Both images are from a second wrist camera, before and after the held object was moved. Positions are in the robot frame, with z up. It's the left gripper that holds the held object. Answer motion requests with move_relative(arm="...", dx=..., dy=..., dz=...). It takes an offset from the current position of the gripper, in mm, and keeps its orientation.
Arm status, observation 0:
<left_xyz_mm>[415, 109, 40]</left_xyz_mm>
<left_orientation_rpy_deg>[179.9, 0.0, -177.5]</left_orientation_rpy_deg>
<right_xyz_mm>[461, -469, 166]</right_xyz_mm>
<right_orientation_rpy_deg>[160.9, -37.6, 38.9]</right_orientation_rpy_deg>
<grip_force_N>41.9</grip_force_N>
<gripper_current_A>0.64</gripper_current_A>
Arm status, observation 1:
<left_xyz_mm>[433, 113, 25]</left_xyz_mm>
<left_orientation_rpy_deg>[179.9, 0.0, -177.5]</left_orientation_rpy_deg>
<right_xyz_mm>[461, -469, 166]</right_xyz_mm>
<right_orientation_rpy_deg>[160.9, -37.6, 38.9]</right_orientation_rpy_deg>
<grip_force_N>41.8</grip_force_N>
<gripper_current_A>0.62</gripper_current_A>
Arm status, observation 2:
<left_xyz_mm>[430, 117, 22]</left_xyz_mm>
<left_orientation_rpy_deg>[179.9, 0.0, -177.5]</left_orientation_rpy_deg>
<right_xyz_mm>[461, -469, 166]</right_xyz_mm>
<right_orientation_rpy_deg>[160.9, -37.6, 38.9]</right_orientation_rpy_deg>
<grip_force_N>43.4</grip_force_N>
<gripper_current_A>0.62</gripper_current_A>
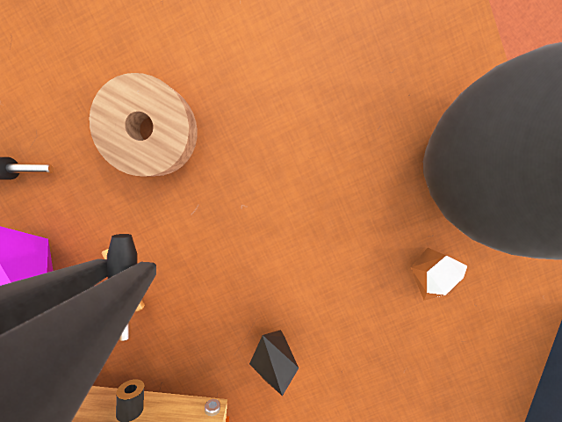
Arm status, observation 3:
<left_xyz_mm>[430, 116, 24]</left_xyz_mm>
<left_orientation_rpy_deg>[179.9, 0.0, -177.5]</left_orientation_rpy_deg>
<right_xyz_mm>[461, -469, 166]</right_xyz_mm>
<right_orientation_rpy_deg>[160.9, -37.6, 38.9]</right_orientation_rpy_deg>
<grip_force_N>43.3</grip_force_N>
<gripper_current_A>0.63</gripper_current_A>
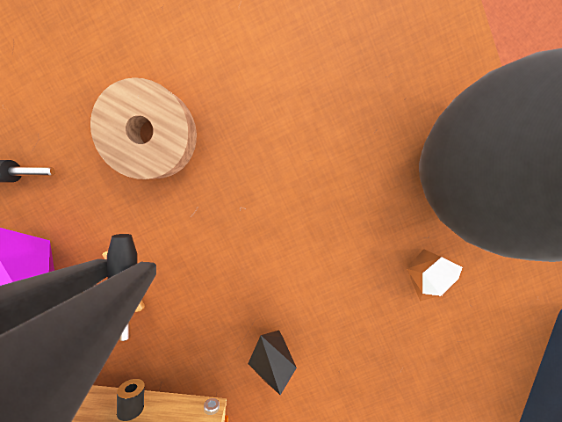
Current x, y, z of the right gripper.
[461, -469, 166]
